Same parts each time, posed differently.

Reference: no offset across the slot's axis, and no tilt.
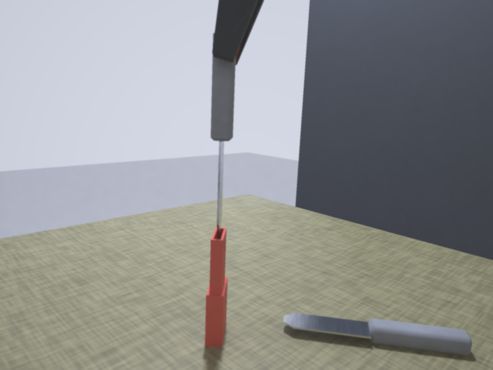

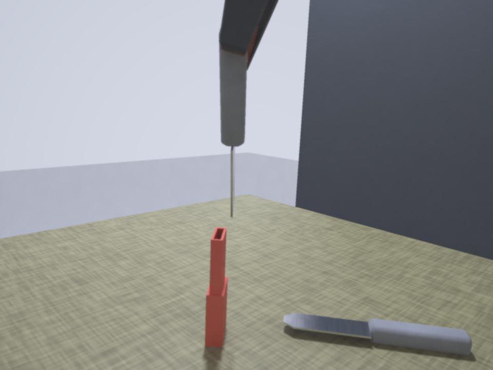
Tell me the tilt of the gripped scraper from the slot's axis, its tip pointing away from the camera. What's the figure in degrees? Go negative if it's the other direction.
29
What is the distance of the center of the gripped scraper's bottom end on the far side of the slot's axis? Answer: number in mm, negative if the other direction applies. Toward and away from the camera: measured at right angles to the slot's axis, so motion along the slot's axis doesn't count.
10
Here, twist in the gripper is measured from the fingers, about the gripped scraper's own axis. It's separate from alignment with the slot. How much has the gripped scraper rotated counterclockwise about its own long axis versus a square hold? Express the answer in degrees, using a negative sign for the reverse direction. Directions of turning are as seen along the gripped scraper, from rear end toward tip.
0
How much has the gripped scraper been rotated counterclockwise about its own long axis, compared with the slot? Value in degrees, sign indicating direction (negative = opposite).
1

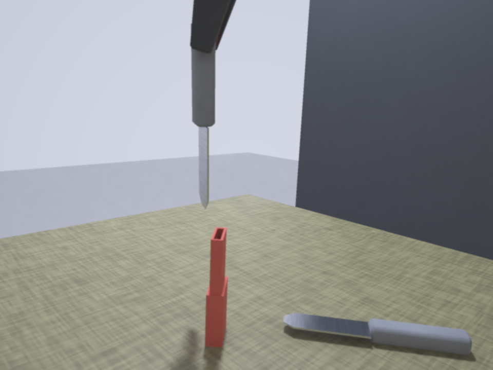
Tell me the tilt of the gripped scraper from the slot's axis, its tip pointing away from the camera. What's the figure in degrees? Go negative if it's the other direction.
9
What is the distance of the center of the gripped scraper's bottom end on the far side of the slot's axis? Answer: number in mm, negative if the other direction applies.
31
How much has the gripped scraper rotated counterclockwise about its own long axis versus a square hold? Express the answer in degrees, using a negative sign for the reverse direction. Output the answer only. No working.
26
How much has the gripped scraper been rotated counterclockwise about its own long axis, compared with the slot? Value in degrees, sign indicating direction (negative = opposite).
26

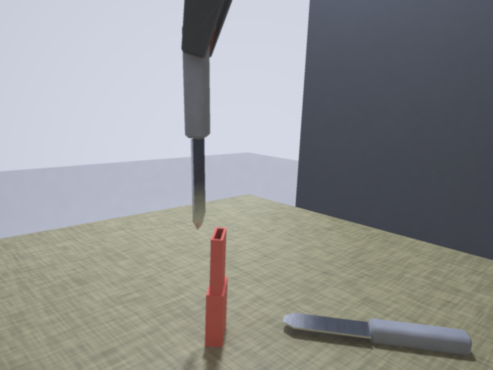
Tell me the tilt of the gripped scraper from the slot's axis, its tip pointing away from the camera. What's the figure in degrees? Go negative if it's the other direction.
5
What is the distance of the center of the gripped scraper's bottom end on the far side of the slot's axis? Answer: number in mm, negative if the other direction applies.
2
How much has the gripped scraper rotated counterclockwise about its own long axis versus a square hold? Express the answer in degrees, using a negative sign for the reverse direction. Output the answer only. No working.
-12
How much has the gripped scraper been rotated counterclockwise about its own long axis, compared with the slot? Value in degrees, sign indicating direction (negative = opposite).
-12

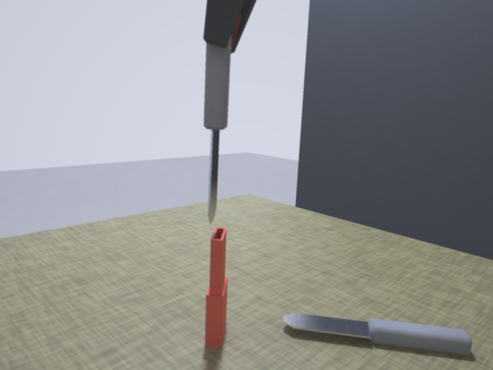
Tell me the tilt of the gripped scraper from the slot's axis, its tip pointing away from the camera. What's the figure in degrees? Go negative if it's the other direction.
1
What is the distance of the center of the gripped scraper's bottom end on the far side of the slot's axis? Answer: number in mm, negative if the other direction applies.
-2
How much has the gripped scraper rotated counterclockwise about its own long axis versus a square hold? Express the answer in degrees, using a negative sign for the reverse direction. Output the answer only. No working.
0
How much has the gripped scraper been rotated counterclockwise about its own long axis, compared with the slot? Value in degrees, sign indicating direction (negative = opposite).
-6

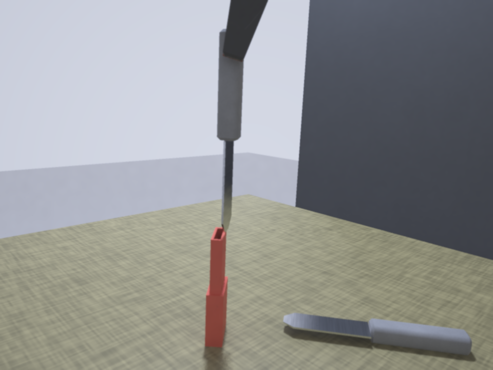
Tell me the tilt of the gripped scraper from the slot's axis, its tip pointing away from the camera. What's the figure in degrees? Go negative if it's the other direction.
2
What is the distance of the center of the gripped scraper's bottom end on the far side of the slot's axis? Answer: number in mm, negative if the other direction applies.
0
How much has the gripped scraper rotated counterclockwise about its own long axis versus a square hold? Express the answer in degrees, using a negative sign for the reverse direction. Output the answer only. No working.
-17
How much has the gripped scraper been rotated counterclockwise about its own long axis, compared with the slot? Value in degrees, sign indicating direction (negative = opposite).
-11

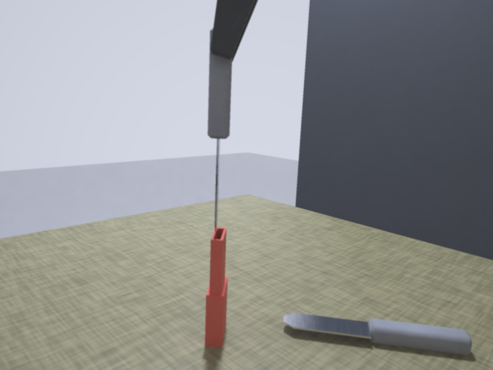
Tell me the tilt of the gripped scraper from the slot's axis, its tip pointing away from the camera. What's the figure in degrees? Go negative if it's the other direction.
0
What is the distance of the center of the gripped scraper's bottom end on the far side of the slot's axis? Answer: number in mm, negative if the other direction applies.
-1
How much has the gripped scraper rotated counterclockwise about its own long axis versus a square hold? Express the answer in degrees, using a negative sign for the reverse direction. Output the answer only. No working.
0
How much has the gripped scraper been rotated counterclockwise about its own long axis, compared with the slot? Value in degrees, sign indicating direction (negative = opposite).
4

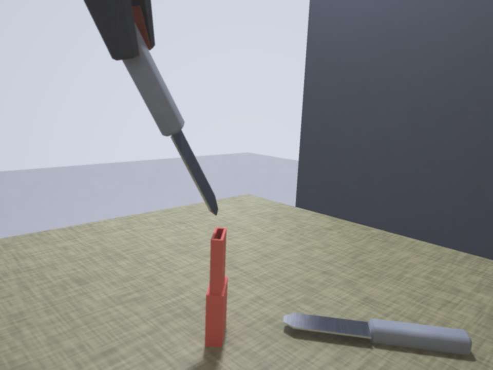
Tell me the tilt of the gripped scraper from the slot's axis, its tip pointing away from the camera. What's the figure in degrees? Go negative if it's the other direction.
12
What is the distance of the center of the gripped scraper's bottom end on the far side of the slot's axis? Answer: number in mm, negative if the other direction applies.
2
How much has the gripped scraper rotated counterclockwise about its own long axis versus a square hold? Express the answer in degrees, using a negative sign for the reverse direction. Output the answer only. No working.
5
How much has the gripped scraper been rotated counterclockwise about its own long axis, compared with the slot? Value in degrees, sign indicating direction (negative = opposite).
-3
